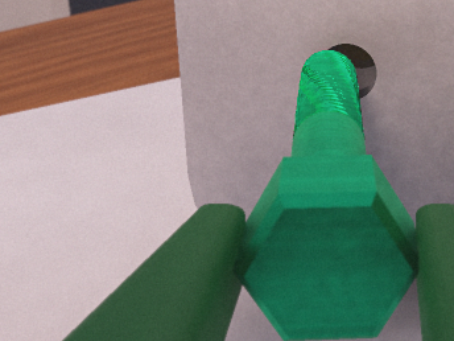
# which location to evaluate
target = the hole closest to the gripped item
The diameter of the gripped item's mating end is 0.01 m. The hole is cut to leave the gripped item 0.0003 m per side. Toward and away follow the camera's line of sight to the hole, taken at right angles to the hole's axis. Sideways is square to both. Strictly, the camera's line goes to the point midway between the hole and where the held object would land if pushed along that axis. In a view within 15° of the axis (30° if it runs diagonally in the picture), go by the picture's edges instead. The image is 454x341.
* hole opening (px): [346, 72]
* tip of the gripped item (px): [328, 76]
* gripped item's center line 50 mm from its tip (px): [328, 203]
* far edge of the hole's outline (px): [333, 97]
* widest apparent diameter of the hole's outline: 60 px
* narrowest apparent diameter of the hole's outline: 57 px
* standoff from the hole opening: 2.0 mm
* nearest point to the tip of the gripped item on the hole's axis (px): [345, 76]
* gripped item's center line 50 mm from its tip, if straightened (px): [257, 204]
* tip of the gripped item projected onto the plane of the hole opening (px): [330, 73]
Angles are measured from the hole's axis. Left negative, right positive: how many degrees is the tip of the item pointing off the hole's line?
-8°
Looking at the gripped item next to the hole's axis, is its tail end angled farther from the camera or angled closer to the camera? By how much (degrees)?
closer, 4°
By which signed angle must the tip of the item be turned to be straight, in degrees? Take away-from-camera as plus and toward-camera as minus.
-4°
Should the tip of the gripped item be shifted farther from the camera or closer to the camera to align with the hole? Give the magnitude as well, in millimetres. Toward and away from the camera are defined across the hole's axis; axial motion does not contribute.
closer, 1.5 mm
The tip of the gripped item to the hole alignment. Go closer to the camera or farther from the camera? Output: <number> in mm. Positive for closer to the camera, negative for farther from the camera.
1.5
